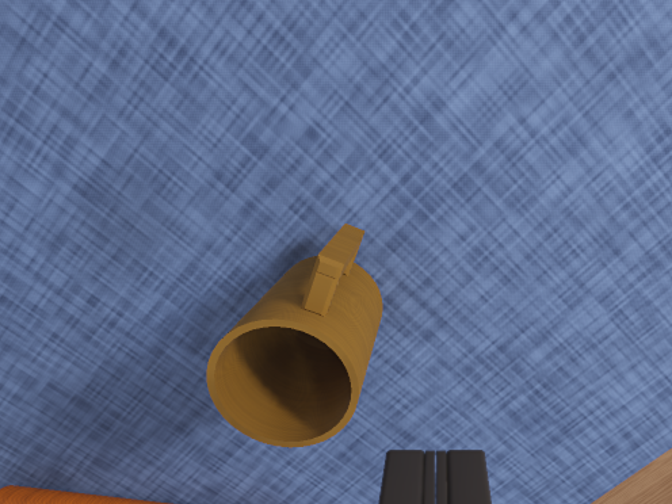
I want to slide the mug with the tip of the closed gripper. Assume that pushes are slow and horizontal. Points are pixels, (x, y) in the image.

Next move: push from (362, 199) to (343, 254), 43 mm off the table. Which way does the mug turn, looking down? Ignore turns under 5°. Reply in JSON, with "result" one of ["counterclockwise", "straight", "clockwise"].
{"result": "straight"}
